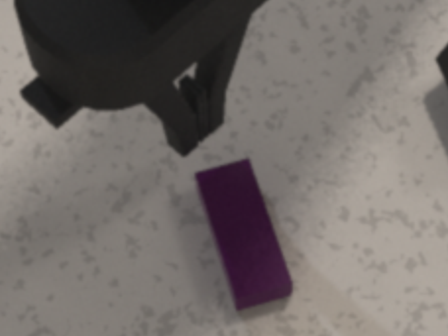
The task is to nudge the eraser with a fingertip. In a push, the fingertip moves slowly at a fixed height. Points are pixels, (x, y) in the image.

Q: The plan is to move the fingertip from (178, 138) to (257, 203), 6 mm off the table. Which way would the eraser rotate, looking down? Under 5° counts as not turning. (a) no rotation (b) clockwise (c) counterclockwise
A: b
